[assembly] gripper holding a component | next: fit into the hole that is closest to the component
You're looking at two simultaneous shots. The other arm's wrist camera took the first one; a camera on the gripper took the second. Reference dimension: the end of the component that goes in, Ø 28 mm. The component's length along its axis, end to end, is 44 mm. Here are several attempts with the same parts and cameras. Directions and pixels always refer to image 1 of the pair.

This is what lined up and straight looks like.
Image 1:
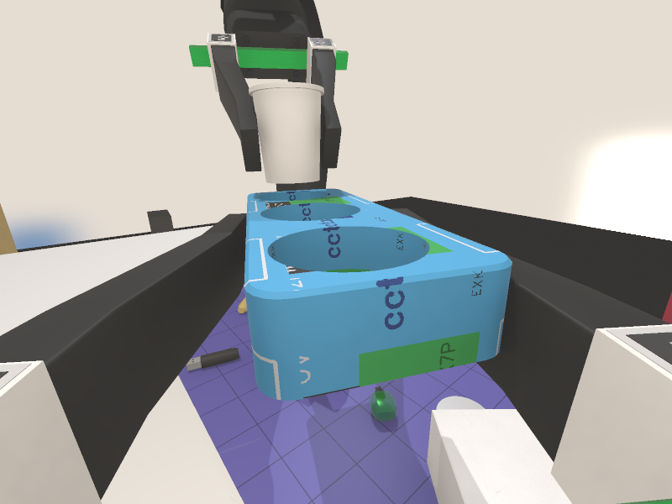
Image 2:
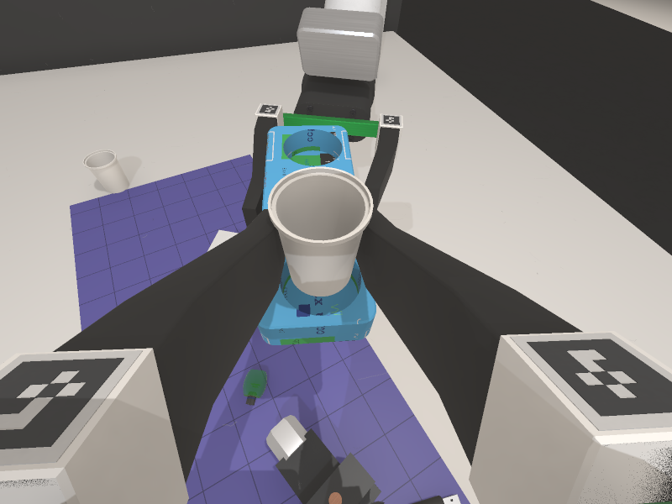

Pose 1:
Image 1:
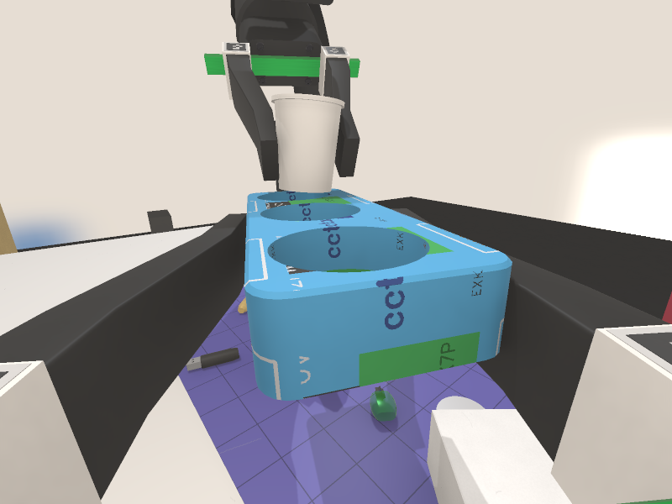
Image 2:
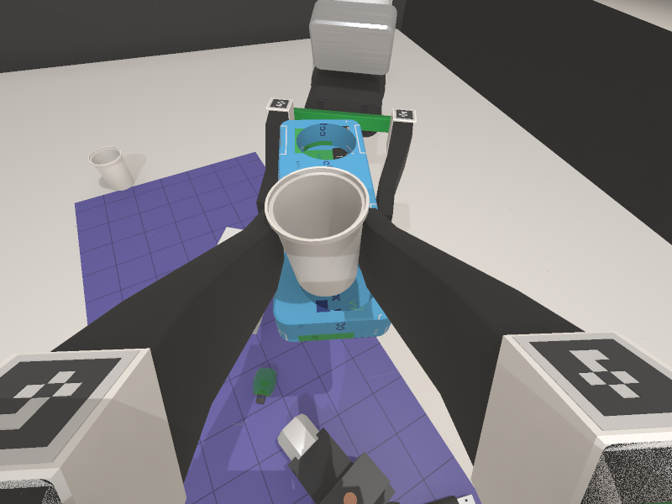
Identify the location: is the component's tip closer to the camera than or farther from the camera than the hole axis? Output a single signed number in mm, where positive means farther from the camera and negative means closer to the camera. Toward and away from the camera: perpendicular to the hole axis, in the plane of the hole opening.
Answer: 1
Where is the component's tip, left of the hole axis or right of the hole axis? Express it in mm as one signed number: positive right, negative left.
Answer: 6
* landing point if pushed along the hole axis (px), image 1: (305, 194)
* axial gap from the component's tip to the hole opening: 3 mm

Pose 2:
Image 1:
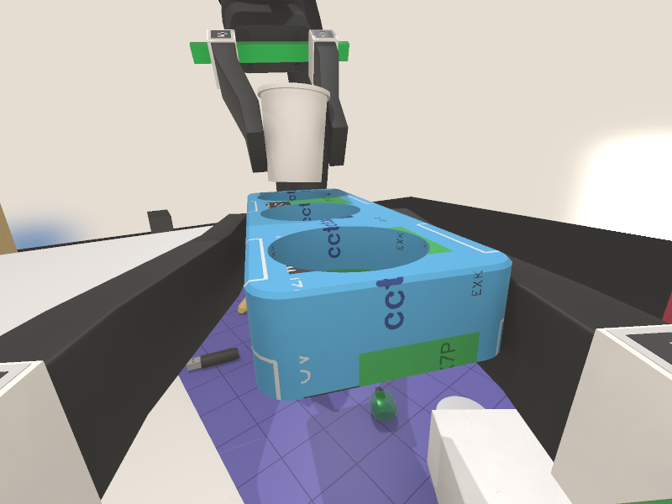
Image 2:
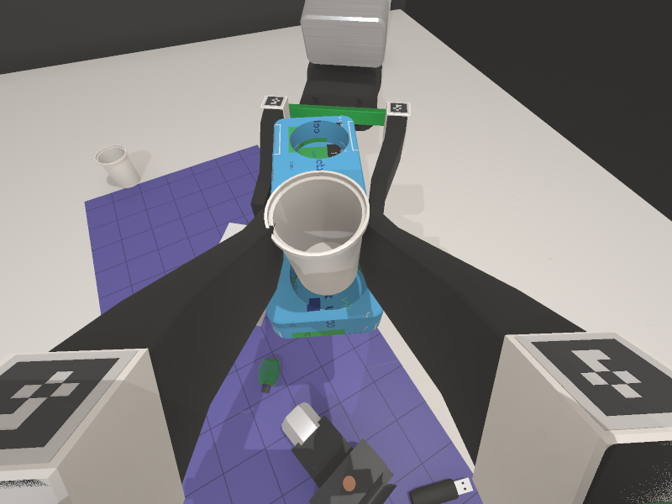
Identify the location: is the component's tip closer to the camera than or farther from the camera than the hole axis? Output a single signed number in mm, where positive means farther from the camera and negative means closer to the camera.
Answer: 1
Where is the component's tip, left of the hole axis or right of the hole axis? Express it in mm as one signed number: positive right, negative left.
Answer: 1
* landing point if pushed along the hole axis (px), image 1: (295, 195)
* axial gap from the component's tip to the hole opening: 7 mm

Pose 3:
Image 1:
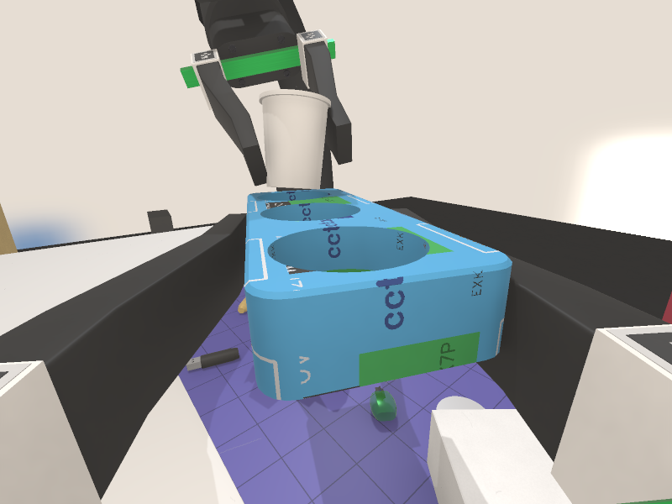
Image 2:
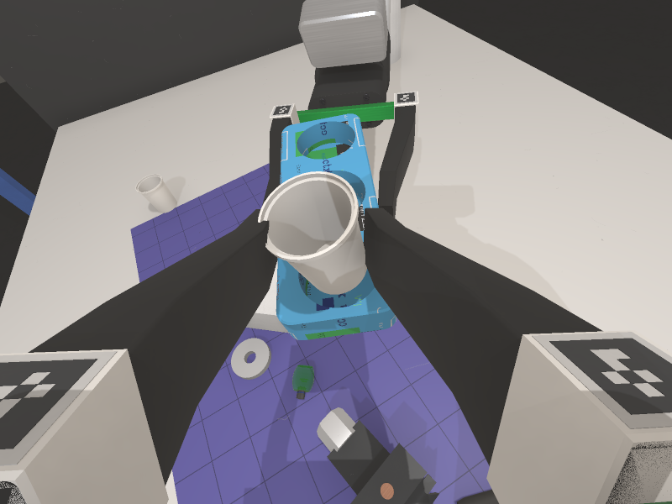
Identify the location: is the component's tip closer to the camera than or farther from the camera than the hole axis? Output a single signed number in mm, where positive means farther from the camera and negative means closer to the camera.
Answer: 0
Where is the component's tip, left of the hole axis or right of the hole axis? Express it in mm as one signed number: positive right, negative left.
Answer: 0
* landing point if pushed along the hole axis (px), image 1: (294, 195)
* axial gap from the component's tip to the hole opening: 4 mm

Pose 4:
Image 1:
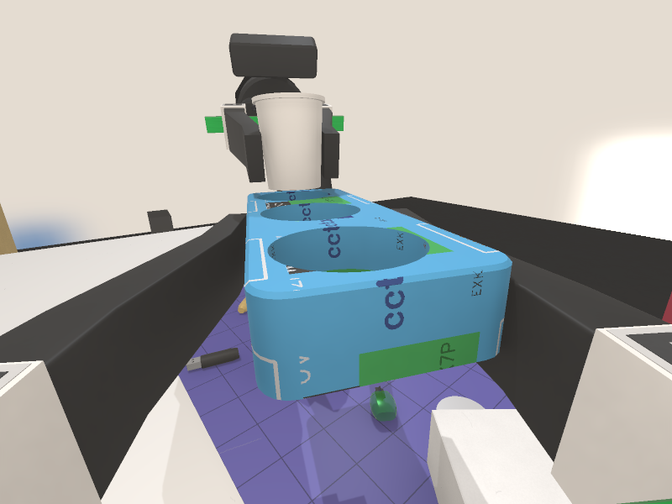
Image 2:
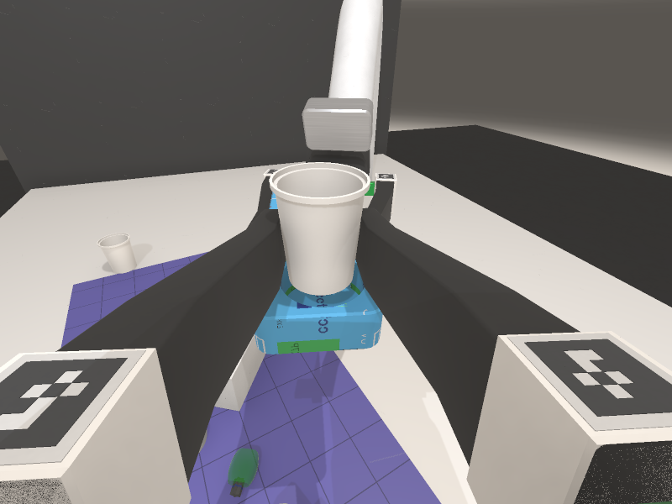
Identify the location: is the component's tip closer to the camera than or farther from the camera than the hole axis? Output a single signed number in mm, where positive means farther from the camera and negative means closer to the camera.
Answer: 3
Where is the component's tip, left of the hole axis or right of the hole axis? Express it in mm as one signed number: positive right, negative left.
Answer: 1
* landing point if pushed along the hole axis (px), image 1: (295, 194)
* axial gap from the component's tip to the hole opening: 4 mm
